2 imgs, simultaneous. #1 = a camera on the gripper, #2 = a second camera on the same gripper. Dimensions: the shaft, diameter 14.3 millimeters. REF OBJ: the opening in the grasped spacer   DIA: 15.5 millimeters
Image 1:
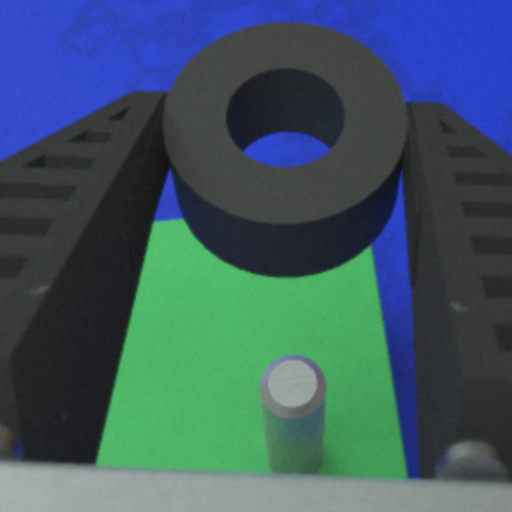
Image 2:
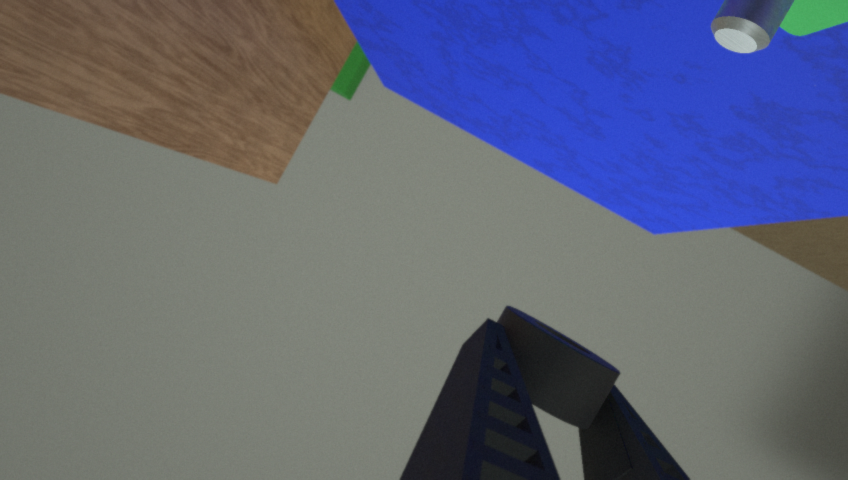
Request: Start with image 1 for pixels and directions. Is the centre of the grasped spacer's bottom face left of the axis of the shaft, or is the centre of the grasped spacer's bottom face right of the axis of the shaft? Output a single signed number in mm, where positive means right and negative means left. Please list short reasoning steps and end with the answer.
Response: Leading end at (287, 177), shaft at (292, 383)
Gap along the axis ≈ 84.7 mm
Pushed straight on, it lands at (294, 384)
Its miss has a component of 1.7 px right
Scale that way ≈ 4.73 px/mm
Offset = 1.7 / 4.73 = 0.4 mm
Answer: +0.4
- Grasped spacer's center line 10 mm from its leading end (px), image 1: (286, 138)
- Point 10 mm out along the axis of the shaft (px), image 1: (292, 365)
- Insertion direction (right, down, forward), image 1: [-0.01, 0.56, 0.83]
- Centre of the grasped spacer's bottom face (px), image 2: (562, 337)
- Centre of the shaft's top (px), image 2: (735, 41)
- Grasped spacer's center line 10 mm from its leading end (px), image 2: (542, 371)
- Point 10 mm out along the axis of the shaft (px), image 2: (714, 76)
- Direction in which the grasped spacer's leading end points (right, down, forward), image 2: [0.49, -0.87, -0.03]
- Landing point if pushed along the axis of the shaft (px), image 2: (735, 40)
